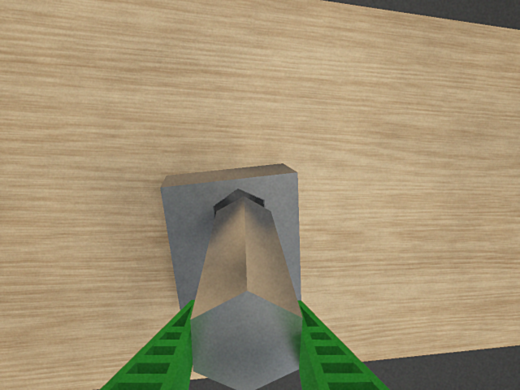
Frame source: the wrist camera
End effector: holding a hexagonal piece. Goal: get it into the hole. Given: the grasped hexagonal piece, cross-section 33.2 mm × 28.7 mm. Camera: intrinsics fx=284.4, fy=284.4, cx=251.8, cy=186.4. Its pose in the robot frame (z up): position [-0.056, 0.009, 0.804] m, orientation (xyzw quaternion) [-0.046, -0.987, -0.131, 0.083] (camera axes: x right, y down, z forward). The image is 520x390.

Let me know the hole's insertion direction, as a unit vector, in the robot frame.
[0.00, 0.00, -1.00]
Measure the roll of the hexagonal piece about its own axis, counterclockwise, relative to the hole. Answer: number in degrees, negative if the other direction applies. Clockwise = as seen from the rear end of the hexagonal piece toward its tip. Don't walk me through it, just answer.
-4.8
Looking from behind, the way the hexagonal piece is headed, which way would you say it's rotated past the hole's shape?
Clockwise.
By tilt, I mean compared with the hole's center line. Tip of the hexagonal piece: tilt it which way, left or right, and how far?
7.6° to the left
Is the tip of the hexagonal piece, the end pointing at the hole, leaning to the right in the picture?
Yes
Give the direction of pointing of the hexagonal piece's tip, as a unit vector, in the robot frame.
[-0.14, 0.00, -0.99]
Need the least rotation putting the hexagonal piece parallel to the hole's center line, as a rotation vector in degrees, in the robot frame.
[0, -8, 0]
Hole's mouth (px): (240, 216)
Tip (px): (243, 225)
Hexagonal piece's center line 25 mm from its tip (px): (244, 247)
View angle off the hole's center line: 22.0°
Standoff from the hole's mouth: 13.7 mm
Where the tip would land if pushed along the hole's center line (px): (240, 216)
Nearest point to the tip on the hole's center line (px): (243, 225)
